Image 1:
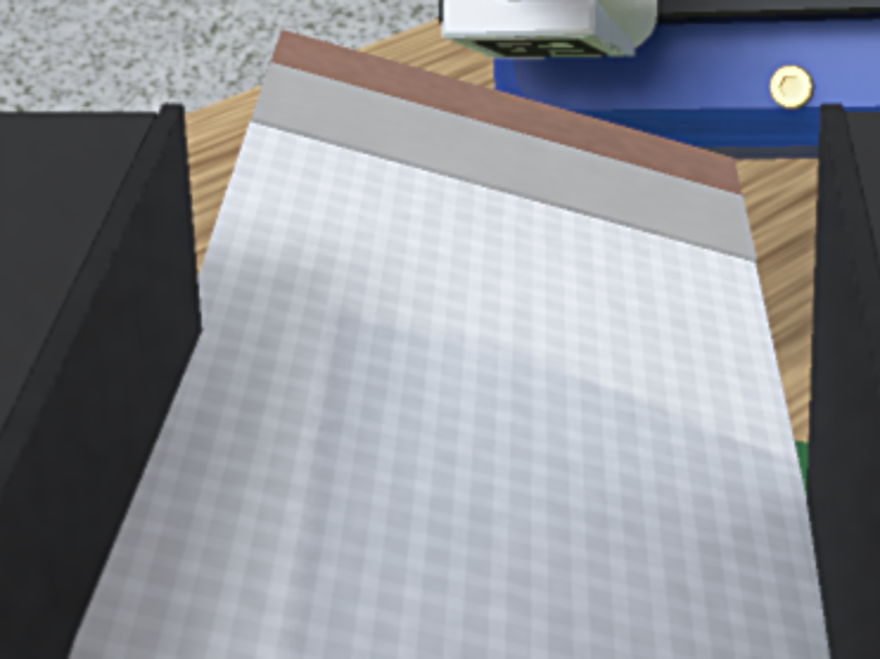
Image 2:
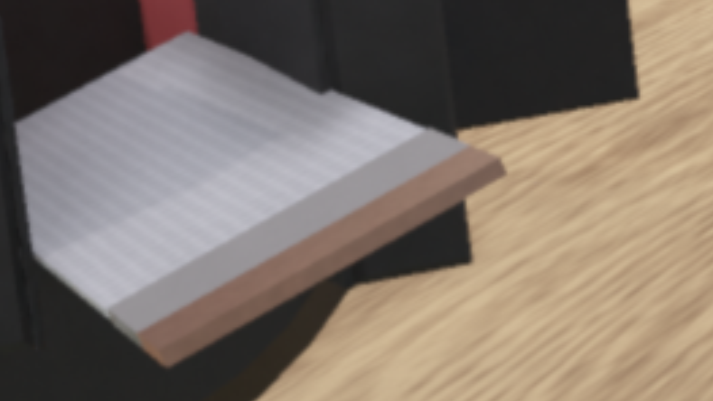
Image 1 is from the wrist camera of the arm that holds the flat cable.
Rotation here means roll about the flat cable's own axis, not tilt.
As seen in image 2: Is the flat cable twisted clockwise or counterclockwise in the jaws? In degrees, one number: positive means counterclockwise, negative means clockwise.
18.3
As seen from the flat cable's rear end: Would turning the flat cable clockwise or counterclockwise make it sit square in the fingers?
Counterclockwise
